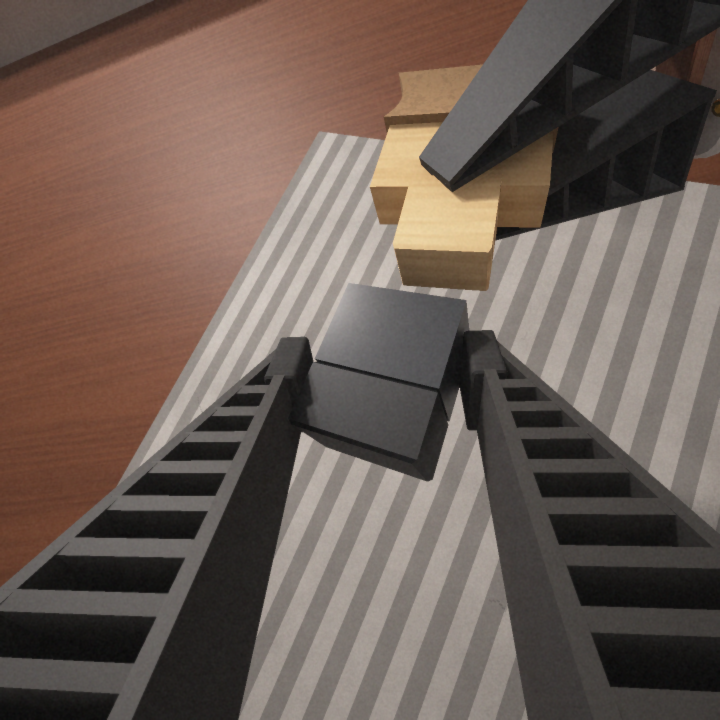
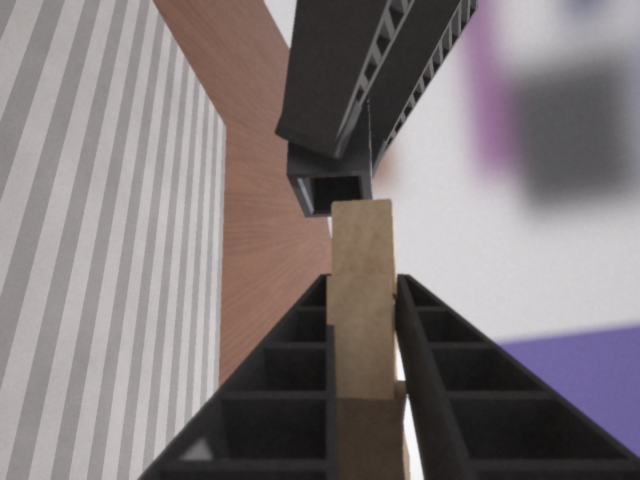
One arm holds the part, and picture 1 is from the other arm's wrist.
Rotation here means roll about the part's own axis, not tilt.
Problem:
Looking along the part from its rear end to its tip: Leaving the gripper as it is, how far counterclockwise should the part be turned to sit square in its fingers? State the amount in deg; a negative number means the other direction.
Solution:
-10.3
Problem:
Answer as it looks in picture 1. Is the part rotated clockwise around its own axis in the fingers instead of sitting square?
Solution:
yes
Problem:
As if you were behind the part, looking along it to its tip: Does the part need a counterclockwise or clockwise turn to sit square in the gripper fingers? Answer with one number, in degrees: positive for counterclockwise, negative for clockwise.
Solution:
-10.3
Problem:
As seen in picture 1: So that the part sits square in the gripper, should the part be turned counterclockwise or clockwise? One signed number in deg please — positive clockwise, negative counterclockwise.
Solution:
-10.3
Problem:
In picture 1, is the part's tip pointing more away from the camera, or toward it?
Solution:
toward
